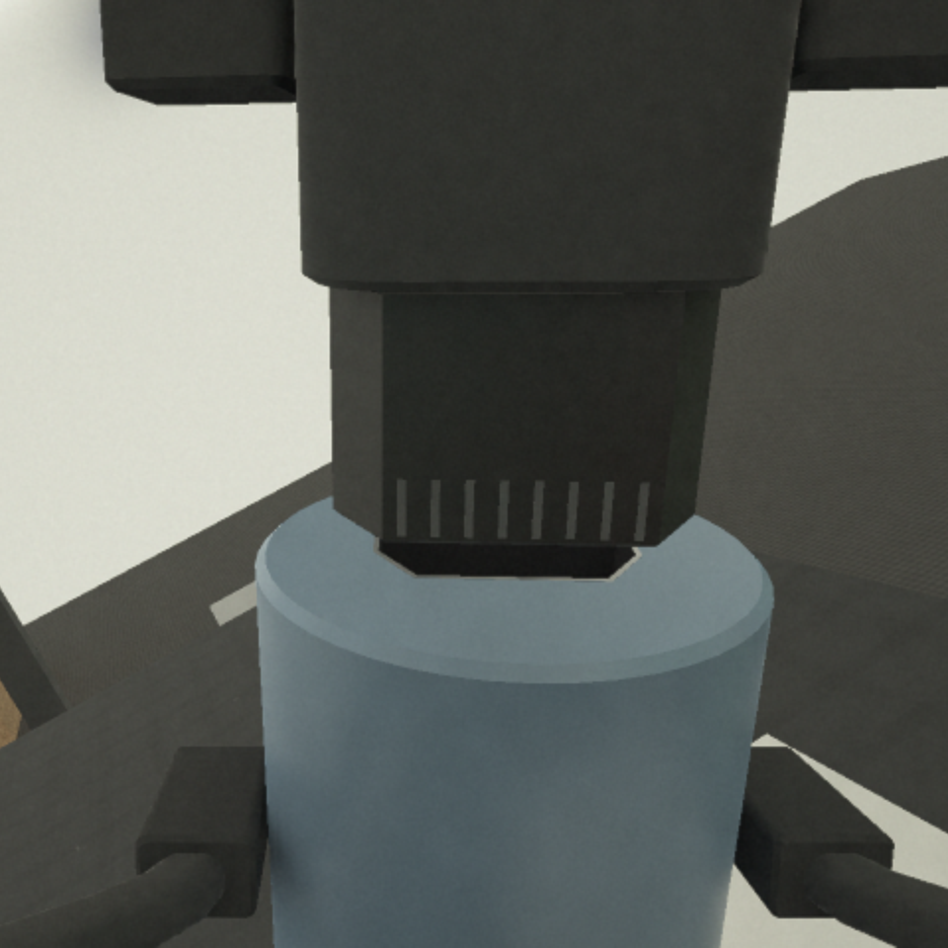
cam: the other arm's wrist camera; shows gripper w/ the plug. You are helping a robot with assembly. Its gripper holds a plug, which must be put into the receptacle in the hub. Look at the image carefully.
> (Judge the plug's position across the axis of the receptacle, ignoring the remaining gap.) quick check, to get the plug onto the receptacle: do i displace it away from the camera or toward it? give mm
away from the camera, 23.1 mm
